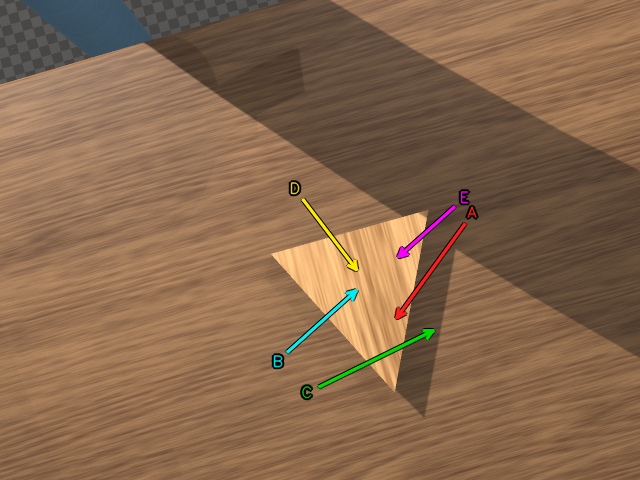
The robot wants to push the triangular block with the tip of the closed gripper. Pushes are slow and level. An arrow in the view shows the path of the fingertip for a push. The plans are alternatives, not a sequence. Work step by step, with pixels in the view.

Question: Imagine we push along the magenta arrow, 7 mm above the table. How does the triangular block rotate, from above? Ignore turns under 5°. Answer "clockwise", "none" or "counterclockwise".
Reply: Center of mass: (363, 284)
Path: (454, 207) to (399, 256)
Looking along the push, its line passes 1 mm left of the center of mass.
The fingertip meets that side 52° from head-on, so it slides along it, and the force ends up right of the center of mass.
That turns it counterclockwise.
Answer: counterclockwise

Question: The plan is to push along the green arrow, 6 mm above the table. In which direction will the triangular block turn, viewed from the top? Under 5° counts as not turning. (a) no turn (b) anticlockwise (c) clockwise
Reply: Center of mass: (363, 284)
Path: (319, 386) to (432, 330)
Looking along the push, its line passes 33 mm right of the center of mass.
Pushing on the right turns it counterclockwise.
Answer: b
